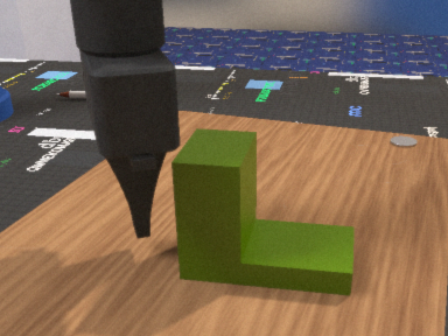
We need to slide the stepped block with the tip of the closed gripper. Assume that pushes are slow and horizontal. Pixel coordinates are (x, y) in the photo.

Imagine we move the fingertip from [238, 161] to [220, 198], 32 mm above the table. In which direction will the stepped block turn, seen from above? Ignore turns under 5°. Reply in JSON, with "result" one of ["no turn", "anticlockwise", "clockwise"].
{"result": "anticlockwise"}
